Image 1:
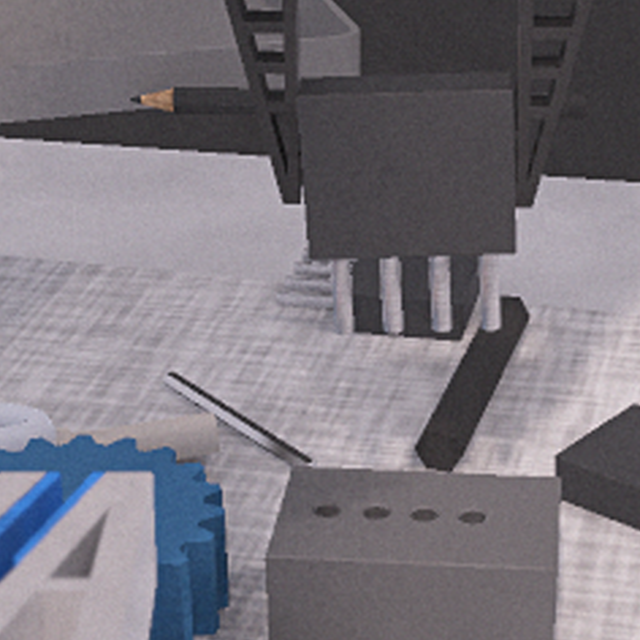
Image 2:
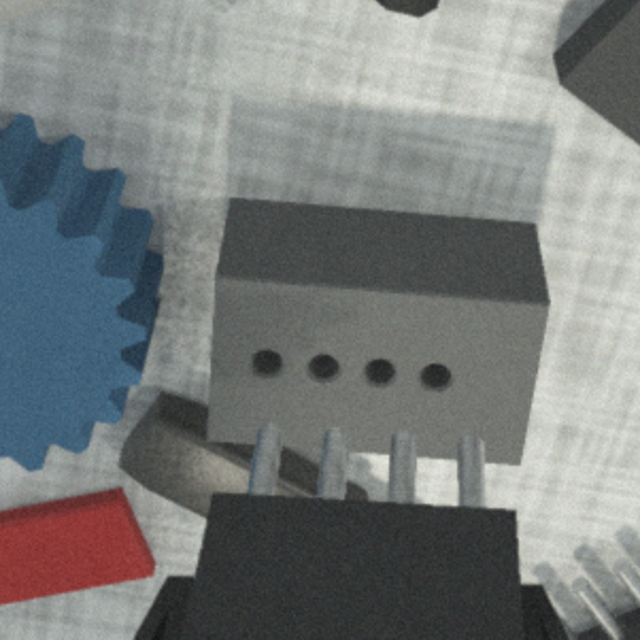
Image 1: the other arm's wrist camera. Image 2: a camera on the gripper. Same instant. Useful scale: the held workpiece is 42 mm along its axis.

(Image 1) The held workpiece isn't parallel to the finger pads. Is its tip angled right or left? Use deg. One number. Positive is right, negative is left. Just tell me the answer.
3
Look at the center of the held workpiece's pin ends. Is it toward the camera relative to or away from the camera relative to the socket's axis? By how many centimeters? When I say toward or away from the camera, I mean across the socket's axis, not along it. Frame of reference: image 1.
away, 1.19 cm
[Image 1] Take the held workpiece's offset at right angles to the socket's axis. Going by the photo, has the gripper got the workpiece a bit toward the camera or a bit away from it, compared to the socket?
A bit away from the camera, 11.9 mm.
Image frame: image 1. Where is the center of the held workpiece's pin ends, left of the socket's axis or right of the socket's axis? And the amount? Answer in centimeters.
right, 0.30 cm
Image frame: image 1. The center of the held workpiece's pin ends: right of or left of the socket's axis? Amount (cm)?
right, 0.30 cm
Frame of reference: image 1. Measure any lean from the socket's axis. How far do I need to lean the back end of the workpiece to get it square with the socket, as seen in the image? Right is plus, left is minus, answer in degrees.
3°
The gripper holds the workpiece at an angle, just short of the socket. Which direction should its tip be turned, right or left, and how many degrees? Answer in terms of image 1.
Left, 3 degrees
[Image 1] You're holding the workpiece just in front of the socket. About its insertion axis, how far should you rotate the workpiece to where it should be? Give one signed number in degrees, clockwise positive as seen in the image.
+4°
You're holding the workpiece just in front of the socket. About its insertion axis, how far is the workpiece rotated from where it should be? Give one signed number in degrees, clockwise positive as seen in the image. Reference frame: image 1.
-4°
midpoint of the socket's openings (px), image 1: [400, 512]
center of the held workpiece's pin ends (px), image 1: [417, 328]
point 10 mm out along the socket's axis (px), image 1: [399, 459]
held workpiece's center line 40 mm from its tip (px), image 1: [405, 94]
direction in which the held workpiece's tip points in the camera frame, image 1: [0.02, 0.88, 0.47]
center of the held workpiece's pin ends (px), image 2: [370, 439]
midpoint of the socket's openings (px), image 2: [351, 370]
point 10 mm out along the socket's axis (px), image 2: [350, 418]
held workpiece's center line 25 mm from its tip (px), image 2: [357, 604]
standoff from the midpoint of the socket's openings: 2.78 cm
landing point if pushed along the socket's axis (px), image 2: [372, 301]
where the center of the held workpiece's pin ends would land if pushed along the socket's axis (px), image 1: [417, 476]
